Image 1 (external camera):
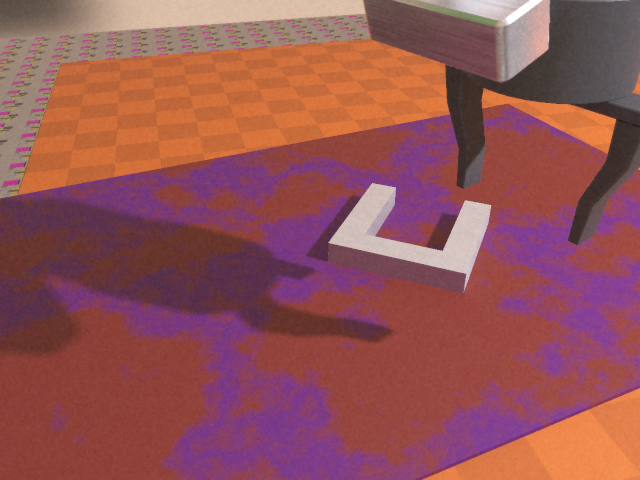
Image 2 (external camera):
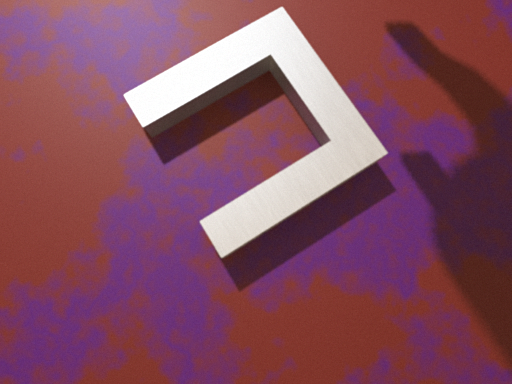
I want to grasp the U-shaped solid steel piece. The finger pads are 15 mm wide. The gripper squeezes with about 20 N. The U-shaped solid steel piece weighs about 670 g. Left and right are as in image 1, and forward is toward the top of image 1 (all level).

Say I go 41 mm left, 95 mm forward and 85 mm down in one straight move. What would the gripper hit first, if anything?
The U-shaped solid steel piece
